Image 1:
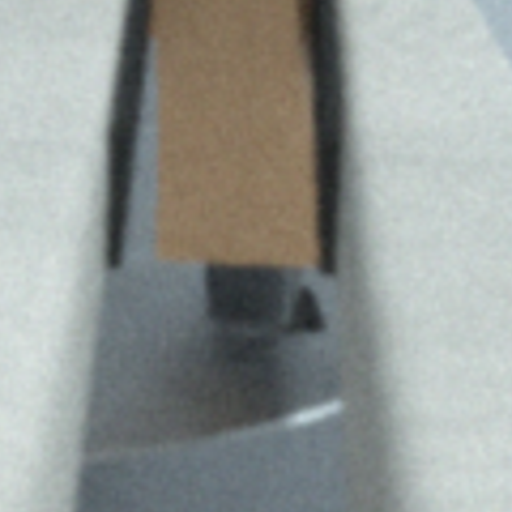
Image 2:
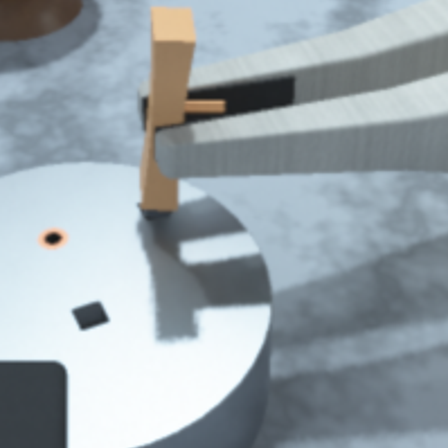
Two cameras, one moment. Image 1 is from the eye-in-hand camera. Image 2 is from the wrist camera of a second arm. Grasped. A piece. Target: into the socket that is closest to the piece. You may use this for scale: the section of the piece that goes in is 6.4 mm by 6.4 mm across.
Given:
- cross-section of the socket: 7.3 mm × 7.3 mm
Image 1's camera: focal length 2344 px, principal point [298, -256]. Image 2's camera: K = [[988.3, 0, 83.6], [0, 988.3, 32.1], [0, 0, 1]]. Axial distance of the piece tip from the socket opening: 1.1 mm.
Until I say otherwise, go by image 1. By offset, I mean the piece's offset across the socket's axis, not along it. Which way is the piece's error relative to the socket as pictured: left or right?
Left
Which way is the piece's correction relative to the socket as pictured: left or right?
Right
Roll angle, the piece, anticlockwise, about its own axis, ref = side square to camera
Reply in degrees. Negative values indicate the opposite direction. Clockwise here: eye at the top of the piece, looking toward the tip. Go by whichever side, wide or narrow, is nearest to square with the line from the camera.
-12.2
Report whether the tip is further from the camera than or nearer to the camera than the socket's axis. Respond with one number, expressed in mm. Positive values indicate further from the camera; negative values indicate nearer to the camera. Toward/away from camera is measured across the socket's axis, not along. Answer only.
0
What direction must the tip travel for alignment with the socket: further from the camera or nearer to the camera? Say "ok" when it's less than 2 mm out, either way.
ok
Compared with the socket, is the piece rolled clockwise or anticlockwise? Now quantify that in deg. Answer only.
19.8° clockwise
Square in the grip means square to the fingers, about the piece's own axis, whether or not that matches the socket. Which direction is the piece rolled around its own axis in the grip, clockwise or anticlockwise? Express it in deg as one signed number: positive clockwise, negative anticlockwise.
+9.6
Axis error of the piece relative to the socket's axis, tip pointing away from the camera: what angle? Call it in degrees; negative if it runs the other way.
+4.4
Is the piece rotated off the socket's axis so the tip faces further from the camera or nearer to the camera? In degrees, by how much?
4.4° further
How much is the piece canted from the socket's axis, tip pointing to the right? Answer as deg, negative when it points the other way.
+5.0
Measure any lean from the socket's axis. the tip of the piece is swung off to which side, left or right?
right
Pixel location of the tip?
[256, 300]
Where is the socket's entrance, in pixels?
[273, 310]
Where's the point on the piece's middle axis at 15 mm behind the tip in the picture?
[244, 125]
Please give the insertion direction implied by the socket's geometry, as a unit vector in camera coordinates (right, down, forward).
[-0.03, 0.96, 0.27]
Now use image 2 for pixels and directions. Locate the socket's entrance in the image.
[154, 208]
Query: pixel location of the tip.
[156, 208]
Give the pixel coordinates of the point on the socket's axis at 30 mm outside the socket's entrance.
[150, 111]
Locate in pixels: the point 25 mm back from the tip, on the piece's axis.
[163, 133]
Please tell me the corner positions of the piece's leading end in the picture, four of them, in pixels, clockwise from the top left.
[143, 199], [168, 199], [170, 218], [144, 217]
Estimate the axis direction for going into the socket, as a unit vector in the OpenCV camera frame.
[0.07, 0.85, 0.51]
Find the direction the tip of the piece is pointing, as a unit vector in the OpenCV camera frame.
[-0.02, 0.82, 0.58]
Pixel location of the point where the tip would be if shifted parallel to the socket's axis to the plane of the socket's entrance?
[156, 211]
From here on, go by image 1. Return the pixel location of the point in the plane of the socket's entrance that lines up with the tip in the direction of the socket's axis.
[255, 312]
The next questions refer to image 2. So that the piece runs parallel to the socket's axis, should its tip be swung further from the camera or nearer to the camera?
Nearer
